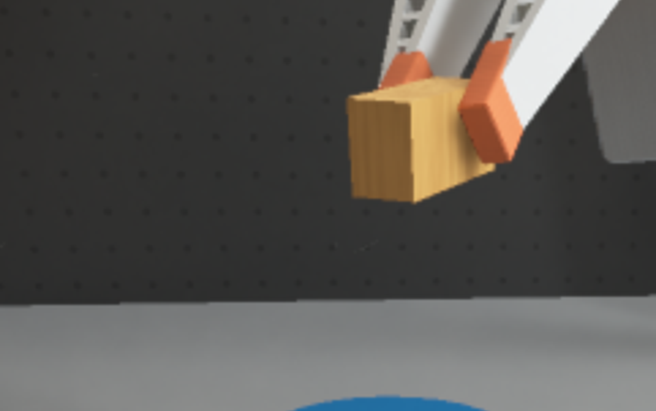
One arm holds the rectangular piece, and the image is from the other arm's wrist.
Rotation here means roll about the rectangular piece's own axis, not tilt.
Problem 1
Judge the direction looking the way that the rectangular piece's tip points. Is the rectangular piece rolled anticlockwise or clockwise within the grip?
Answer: anticlockwise
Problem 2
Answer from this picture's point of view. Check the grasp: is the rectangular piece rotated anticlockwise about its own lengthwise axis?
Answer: no
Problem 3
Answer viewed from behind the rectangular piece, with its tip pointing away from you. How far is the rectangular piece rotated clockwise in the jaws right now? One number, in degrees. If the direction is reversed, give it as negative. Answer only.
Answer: -9
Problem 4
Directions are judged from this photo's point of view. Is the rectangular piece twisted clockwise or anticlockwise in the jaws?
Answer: clockwise
